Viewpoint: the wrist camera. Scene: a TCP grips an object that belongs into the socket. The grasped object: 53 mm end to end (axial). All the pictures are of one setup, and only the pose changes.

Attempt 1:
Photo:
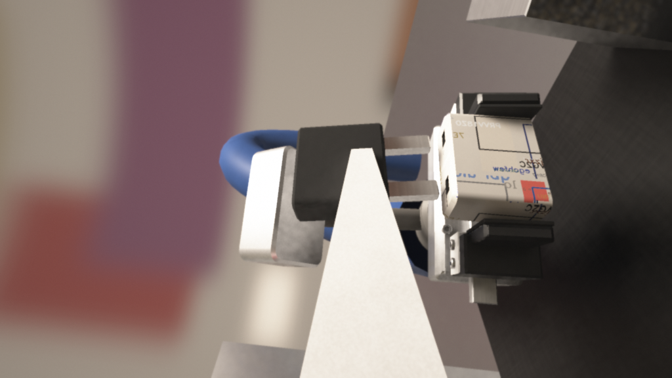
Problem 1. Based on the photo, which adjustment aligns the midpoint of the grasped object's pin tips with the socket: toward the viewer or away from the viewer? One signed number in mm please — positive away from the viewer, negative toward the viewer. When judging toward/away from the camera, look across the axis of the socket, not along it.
-1.9
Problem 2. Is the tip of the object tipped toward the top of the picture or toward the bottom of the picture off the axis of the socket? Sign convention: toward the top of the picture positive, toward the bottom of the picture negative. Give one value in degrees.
7
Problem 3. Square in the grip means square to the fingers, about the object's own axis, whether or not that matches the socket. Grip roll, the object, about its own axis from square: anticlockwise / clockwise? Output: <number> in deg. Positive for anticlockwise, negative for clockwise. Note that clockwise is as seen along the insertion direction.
0
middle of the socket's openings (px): [445, 160]
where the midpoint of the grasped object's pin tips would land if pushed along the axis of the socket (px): [443, 166]
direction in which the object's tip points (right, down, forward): [1.00, -0.05, -0.07]

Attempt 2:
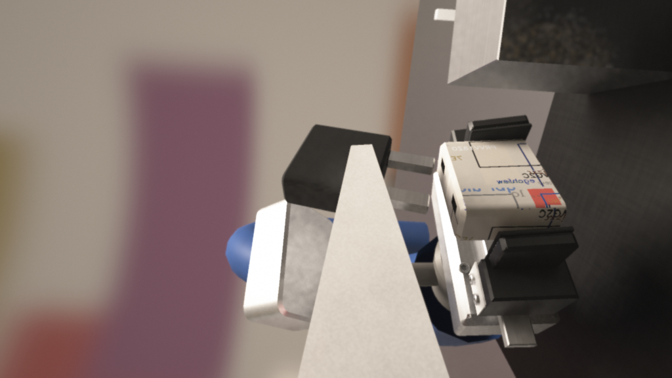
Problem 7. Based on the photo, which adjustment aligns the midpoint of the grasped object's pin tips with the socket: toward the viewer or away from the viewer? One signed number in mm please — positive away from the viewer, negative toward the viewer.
0.0
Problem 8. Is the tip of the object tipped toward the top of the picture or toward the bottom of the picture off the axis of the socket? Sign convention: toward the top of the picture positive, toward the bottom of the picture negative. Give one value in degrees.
-12
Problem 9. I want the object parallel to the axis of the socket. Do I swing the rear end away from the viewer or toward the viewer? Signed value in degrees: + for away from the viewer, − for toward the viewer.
-7
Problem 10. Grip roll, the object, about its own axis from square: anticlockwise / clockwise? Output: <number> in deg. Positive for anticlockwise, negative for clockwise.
14
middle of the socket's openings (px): [448, 183]
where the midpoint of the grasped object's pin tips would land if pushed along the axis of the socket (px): [448, 183]
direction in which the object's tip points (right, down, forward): [0.96, 0.19, -0.20]
